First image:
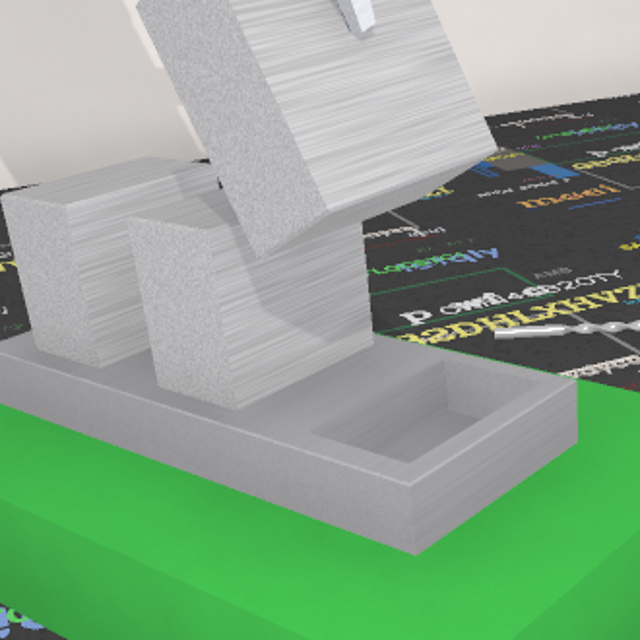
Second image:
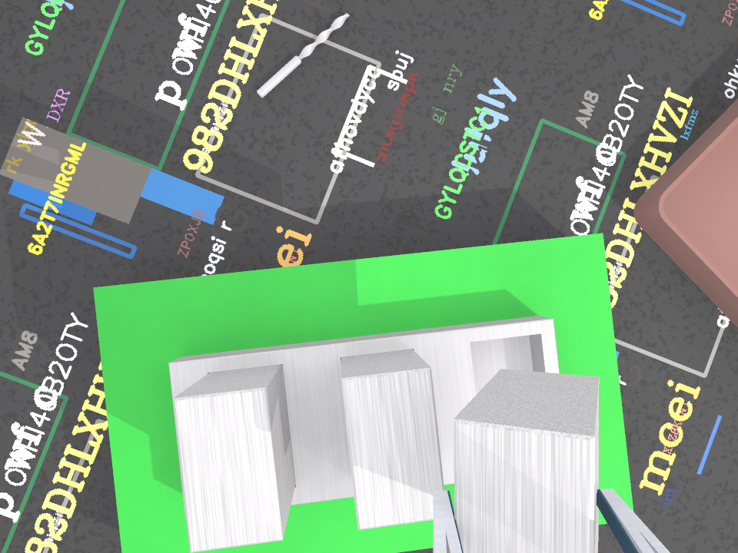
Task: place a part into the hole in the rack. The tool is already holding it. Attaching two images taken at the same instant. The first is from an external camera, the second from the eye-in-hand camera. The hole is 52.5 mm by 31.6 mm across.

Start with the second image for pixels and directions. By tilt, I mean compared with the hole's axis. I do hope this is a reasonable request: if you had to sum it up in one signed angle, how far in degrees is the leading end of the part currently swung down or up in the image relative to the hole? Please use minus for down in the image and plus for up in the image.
+3°
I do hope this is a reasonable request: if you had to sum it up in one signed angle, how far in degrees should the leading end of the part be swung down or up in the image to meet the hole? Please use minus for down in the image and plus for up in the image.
-3°
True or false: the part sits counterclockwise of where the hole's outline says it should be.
False.
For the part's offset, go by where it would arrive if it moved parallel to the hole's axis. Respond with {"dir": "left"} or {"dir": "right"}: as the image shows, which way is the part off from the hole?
{"dir": "left"}
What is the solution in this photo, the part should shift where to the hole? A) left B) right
B
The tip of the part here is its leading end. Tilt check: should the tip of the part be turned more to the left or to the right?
left
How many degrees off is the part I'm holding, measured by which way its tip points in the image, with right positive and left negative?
28°
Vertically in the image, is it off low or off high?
Low
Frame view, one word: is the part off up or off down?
down
